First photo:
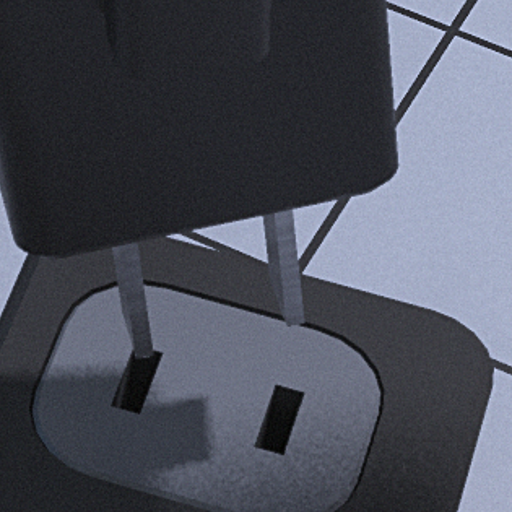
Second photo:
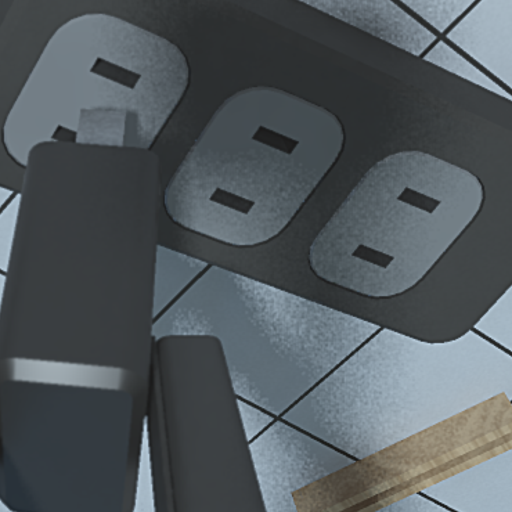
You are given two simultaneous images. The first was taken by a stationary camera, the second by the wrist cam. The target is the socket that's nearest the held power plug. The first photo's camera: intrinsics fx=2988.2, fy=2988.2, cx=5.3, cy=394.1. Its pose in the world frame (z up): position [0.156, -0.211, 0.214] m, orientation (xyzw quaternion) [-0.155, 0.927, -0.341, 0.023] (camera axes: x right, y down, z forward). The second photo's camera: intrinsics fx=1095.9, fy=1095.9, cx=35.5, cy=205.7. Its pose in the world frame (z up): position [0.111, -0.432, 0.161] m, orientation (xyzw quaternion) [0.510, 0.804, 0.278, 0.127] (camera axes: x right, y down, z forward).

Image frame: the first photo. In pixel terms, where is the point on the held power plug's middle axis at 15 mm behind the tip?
(194, 176)
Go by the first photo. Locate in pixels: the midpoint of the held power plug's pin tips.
(213, 321)
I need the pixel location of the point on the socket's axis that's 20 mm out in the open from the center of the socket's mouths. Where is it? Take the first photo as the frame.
(236, 240)
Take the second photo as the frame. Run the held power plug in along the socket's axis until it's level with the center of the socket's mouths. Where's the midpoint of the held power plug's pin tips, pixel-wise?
(93, 111)
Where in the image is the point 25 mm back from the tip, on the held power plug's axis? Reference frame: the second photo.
(86, 276)
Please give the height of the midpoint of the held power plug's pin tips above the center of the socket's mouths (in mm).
10
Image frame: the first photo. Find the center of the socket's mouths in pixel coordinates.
(208, 399)
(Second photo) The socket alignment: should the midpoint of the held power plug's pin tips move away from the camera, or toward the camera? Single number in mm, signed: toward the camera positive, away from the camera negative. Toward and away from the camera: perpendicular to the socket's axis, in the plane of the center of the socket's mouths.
1
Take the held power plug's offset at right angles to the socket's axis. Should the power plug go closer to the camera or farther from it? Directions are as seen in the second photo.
Closer
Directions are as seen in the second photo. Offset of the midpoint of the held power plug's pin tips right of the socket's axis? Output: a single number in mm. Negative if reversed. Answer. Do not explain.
0
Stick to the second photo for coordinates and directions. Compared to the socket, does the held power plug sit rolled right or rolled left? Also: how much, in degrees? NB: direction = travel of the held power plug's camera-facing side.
27° left
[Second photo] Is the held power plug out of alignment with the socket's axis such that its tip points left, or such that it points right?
Right
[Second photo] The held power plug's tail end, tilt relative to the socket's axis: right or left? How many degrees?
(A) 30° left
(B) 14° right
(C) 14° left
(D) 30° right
C
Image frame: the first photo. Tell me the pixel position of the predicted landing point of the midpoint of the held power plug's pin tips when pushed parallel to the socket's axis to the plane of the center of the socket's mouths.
(199, 397)
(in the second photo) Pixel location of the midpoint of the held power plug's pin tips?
(101, 146)
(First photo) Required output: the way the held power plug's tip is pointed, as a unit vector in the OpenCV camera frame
[0.14, 0.75, 0.64]
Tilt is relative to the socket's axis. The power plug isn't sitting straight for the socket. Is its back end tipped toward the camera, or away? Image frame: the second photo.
Away
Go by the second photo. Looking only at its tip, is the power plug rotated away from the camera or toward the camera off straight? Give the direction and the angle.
Toward the camera, 7°
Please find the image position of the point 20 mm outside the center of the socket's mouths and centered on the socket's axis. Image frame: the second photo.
(113, 180)
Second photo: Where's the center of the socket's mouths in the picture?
(95, 107)
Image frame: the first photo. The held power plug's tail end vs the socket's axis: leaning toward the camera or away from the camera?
Away
